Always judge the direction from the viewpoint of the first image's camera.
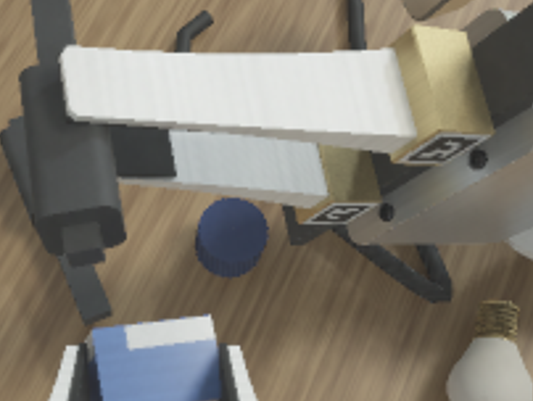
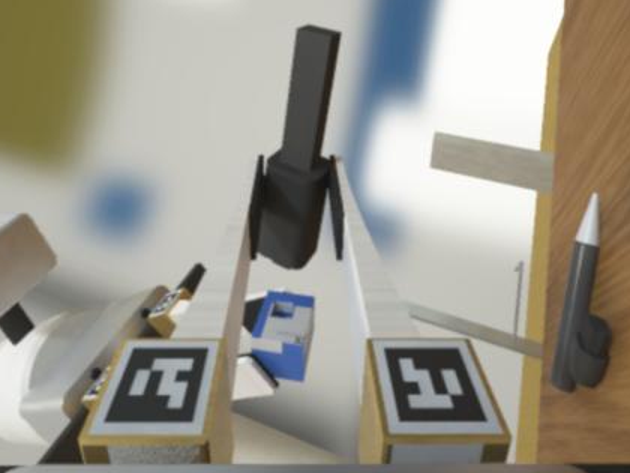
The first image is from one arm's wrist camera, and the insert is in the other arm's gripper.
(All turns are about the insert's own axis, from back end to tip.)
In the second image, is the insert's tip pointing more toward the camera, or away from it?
away

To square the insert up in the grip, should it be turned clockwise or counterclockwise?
clockwise
